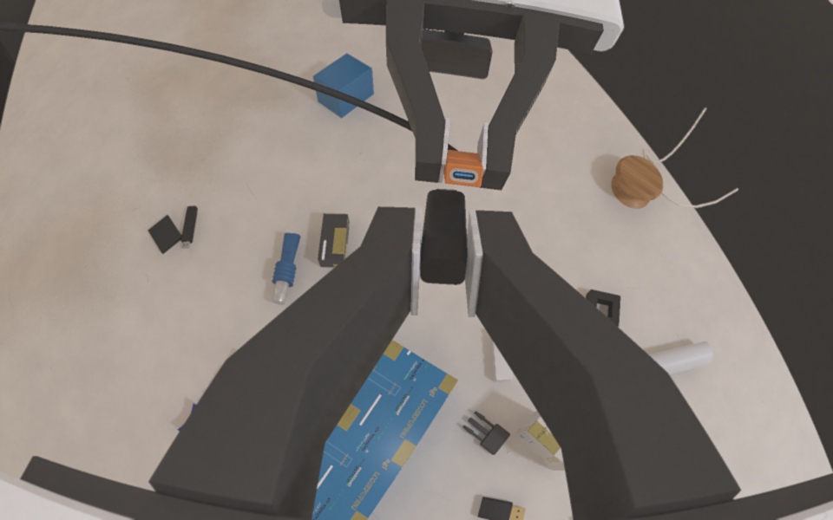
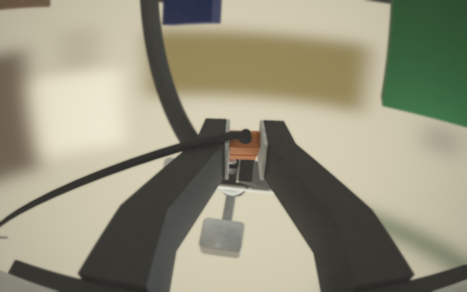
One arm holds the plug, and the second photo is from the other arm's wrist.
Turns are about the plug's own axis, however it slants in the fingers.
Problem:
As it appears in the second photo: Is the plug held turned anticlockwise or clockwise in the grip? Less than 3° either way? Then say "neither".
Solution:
neither
